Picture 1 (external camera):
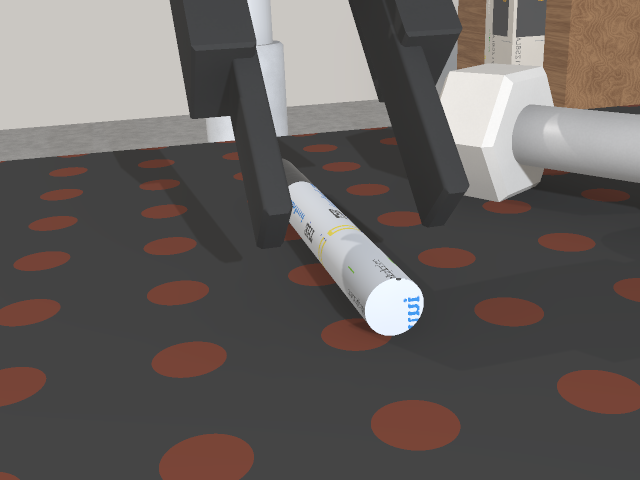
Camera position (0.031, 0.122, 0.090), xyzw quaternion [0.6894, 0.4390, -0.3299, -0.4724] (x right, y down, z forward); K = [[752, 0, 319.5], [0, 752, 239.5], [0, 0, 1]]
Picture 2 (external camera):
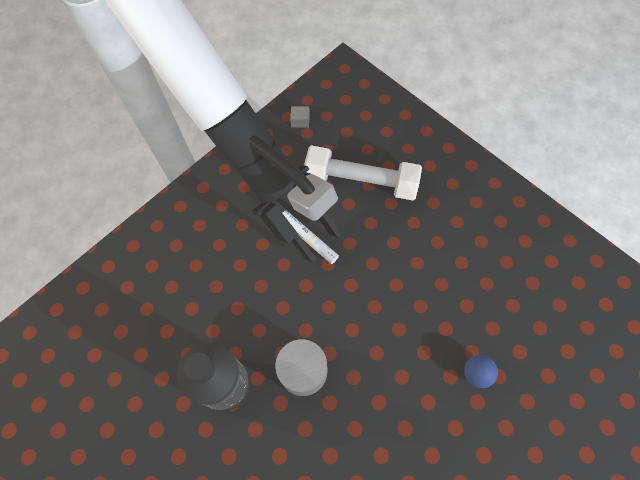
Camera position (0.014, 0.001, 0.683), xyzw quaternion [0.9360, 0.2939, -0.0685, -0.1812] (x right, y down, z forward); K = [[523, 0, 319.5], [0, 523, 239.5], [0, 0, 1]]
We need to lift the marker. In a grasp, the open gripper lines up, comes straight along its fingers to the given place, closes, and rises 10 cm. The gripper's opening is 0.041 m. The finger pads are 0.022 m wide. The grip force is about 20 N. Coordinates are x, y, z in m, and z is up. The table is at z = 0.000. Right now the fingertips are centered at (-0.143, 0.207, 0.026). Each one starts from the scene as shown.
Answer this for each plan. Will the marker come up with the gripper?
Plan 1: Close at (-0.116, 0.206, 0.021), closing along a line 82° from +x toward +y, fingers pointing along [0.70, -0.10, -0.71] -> No
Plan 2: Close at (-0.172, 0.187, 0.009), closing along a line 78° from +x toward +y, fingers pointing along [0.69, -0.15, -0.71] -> No
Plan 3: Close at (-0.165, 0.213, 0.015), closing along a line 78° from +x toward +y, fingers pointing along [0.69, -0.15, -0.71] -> Yes
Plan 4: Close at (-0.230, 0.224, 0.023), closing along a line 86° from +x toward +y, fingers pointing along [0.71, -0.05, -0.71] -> No
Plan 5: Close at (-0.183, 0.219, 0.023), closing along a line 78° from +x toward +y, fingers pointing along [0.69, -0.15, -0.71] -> No
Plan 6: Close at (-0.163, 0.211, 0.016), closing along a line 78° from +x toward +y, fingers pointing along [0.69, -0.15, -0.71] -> Yes
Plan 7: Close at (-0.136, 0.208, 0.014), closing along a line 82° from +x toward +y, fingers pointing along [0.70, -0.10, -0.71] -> Yes
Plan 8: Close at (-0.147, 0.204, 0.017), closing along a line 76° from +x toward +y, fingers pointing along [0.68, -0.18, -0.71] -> Yes
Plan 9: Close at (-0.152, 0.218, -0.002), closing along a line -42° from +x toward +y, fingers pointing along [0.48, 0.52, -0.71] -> No
